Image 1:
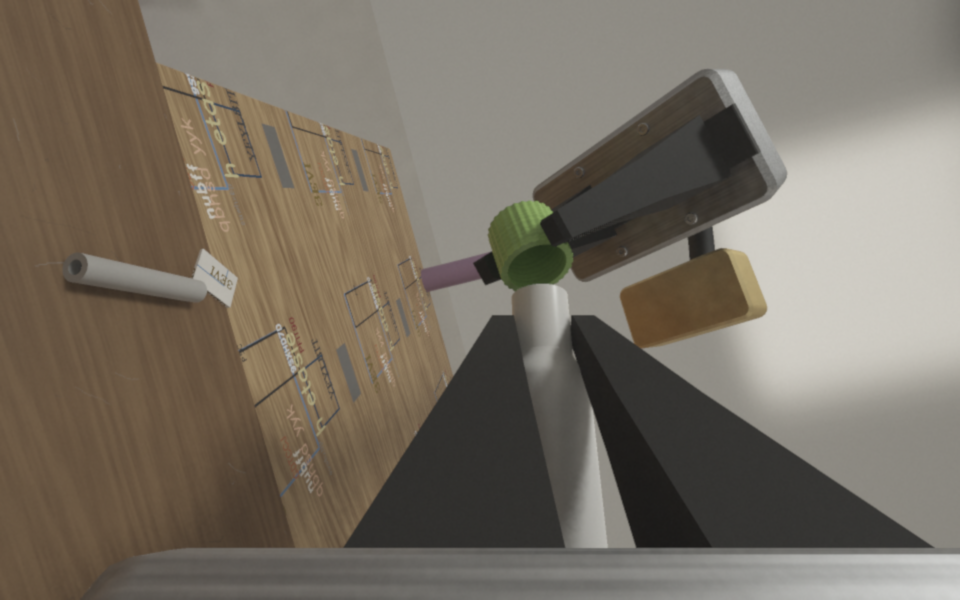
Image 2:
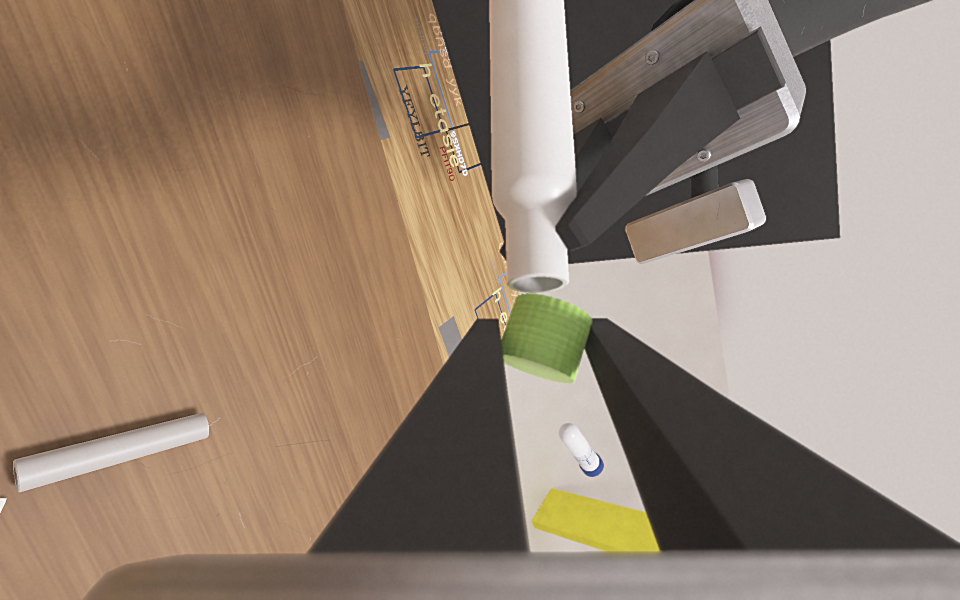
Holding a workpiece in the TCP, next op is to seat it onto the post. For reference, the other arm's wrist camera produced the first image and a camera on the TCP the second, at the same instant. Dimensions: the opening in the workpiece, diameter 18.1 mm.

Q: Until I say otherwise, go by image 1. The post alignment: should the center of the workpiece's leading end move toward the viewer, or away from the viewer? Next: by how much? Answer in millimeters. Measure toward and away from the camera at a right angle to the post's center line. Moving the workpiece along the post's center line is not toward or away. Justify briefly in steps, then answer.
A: Image 1: leading end at (537, 267), post at (539, 295)
Image 2: leading end at (553, 310), post at (537, 284)
Let g be the gap along the axis, d the offset away from image 1's camera, and s the offset to the right in image 1
s ≈ 0.0 mm
In image 1 it looks 8.4 mm out along the axis: 0.91 g - 0.42 d = 8.4
In image 2 it looks 4.1 mm across the axis (right is positive): -0.58 d + 0.82 s = 4.1
Solving: g = 6.0 mm, d = -7.1 mm
Final answer: away, 7.1 mm

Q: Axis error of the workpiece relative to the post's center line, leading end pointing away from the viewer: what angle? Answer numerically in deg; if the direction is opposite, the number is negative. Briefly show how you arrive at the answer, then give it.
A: Leading end at (537, 267)
10 mm back along its center line: (528, 245)
If it were straight, that would be at (535, 238)
The difference has a component of 4.0 px away from the viewer
At about 1.71 px/mm, that's 4.0 / 1.71 = 2.3 mm
Its tail end leans asin(2.3 / 10) = 13° that way, so its leading end points toward the viewer
Final answer: -13

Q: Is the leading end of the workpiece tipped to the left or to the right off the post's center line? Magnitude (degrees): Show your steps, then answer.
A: Leading end at (537, 267)
10 mm back along its center line: (528, 245)
If it were straight, that would be at (535, 238)
The difference has a component of 7.8 px to the left
At about 3.26 px/mm, that's 7.8 / 3.26 = 2.4 mm
Its tail end leans asin(2.4 / 10) = 14° that way, so its leading end points to the right
Final answer: right, 14°
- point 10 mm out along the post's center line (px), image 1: (537, 267)
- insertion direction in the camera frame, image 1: [0.01, 0.91, -0.42]
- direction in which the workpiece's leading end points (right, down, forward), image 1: [0.21, 0.74, -0.64]
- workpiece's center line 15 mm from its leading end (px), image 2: (537, 359)
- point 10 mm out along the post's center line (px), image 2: (539, 319)
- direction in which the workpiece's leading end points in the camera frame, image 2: [0.33, -0.91, 0.26]
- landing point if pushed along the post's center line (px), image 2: (552, 289)
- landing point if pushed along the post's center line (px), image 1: (538, 285)

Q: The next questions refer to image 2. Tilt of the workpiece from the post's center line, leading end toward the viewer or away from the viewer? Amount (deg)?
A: away, 4°
